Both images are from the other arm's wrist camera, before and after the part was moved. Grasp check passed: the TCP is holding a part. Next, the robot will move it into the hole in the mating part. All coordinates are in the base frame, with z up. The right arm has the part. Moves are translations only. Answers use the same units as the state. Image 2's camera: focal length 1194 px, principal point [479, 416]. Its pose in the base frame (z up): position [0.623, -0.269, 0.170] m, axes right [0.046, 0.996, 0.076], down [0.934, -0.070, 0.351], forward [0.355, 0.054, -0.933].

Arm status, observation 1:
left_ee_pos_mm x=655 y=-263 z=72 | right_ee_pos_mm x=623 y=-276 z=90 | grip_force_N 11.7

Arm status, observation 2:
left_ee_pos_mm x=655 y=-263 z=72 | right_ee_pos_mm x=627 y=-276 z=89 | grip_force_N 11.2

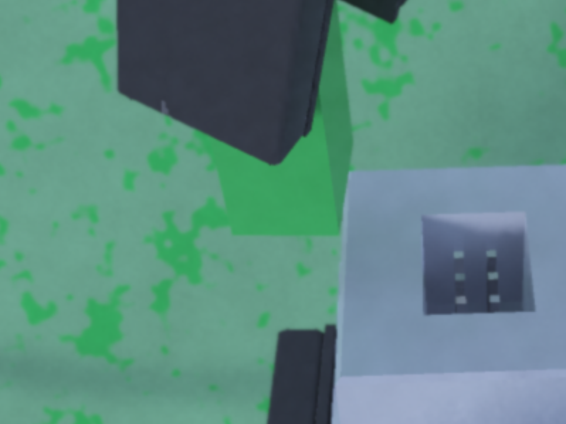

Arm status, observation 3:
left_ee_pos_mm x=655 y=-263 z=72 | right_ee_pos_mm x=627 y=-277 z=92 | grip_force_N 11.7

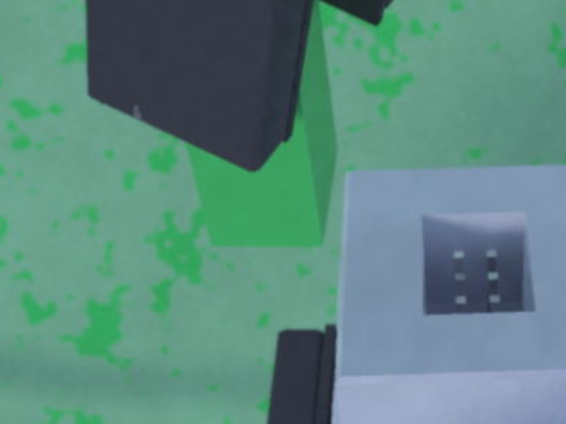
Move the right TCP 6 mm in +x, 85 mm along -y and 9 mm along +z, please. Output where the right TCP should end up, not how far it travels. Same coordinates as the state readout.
x=633 y=-362 z=101
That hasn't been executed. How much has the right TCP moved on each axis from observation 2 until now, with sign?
x=0 y=-1 z=3
